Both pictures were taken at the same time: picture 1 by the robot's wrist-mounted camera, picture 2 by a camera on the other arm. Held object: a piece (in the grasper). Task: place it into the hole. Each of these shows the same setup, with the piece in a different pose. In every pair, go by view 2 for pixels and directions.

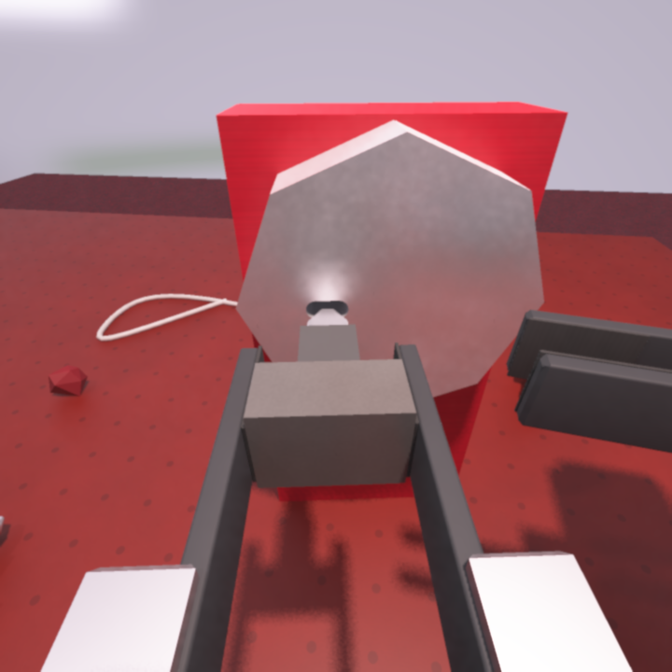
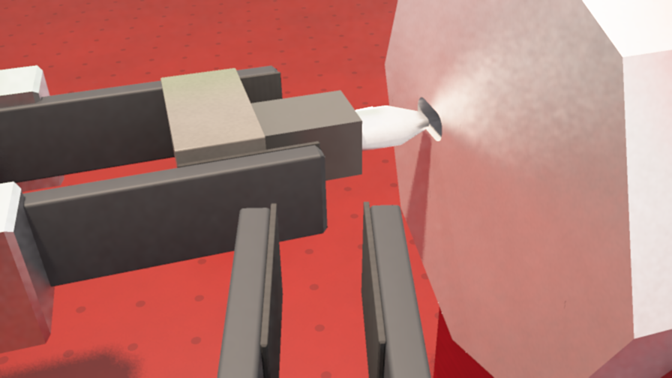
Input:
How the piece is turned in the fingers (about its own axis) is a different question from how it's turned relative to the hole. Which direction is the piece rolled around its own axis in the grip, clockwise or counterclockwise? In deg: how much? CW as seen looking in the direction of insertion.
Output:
0 deg

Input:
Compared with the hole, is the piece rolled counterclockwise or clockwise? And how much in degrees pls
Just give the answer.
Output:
0 deg
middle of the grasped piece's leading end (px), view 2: (424, 119)
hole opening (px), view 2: (429, 118)
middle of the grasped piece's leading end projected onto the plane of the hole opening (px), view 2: (429, 118)

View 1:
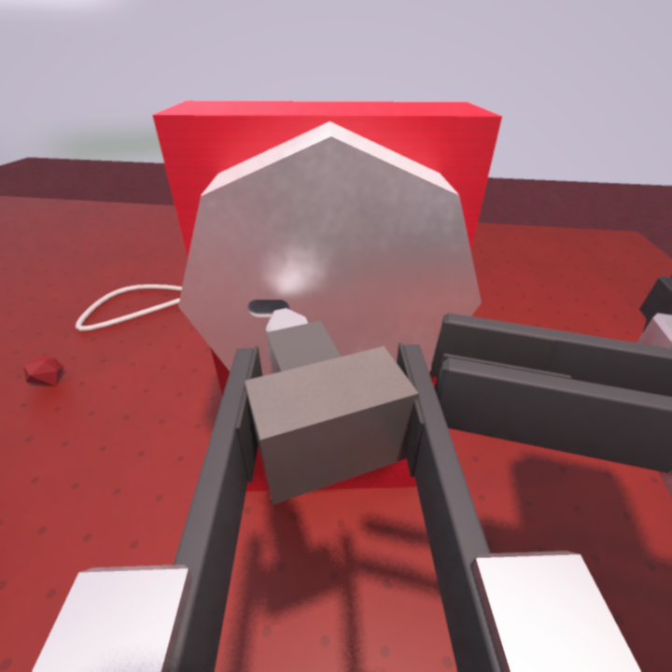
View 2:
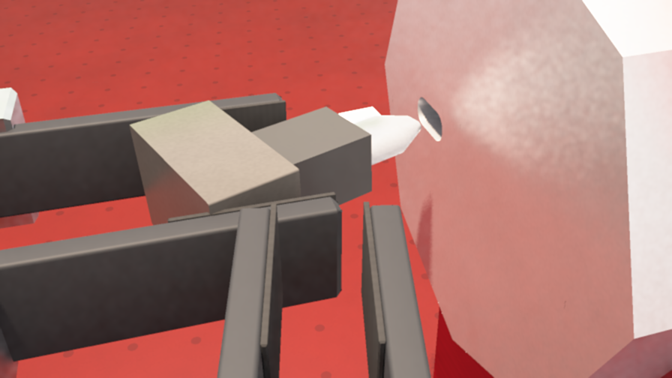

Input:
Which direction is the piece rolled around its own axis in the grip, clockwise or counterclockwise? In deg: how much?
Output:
0 deg

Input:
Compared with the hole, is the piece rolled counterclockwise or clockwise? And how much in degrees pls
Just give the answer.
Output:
counterclockwise, 1 deg
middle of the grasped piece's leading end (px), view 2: (413, 123)
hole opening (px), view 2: (429, 118)
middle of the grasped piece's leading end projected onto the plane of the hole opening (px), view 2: (438, 119)

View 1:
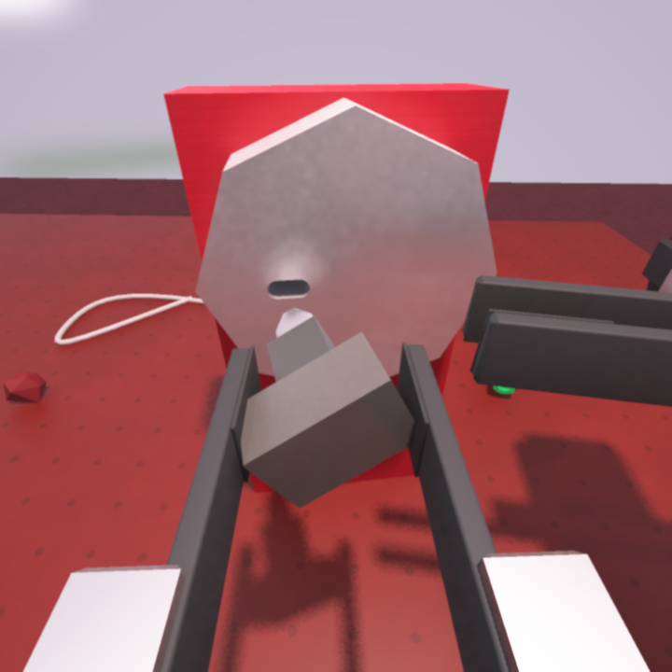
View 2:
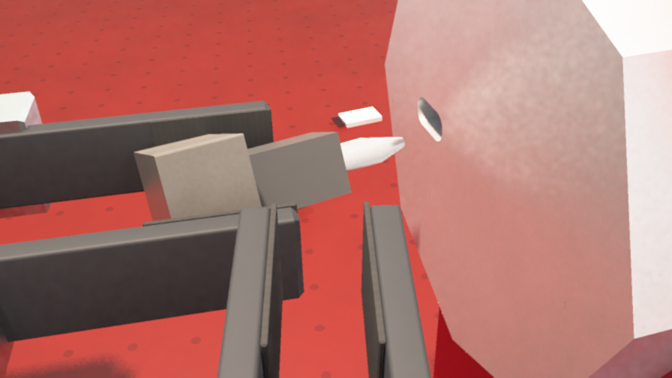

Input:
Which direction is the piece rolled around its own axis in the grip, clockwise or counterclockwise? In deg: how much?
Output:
counterclockwise, 26 deg

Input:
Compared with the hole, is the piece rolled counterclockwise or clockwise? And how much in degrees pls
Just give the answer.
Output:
counterclockwise, 26 deg
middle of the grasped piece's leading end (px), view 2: (399, 141)
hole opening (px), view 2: (429, 118)
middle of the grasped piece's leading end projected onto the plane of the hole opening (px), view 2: (428, 137)
